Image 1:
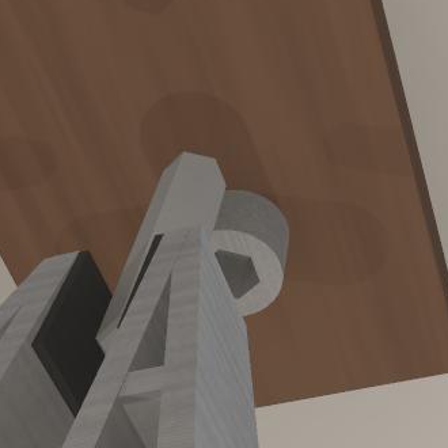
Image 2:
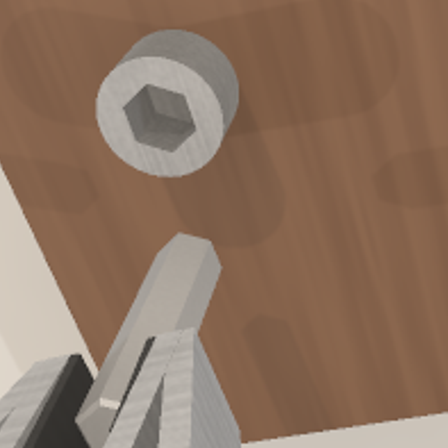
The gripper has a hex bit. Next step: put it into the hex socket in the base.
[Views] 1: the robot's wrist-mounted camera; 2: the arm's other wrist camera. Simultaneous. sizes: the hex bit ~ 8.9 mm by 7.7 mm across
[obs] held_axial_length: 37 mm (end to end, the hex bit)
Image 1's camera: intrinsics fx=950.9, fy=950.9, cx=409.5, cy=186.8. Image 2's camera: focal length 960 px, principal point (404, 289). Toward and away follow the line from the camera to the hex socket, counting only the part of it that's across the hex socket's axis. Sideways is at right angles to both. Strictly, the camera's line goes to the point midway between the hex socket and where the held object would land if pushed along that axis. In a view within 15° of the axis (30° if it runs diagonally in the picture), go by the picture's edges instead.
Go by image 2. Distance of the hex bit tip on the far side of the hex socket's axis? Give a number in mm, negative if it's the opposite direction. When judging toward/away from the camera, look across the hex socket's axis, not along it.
15.3
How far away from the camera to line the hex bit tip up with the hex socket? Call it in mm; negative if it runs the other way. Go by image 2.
-15.3
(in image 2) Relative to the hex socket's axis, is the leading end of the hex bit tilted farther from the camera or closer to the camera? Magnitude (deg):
Farther, 0.1°
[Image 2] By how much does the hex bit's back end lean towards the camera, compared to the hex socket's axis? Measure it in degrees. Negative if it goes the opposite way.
0.1
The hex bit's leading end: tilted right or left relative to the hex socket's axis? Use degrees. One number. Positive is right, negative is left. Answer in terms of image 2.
-0.2
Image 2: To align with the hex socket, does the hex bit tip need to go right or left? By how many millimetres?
Left, 12.1 mm
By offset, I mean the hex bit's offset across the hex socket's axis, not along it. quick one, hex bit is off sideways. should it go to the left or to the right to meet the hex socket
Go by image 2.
to the left
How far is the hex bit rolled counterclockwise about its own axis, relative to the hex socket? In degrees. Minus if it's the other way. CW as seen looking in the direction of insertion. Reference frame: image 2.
2.0
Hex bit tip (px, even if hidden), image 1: (195, 176)
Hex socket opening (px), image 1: (229, 274)
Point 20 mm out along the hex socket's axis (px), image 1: (208, 361)
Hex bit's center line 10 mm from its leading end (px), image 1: (182, 214)
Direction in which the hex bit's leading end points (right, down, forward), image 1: [-0.02, -0.51, 0.86]
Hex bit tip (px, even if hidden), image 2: (191, 258)
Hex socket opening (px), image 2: (160, 118)
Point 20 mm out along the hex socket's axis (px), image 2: (116, 184)
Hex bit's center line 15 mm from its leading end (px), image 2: (165, 317)
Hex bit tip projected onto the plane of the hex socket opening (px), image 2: (195, 248)
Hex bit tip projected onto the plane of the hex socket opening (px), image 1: (199, 166)
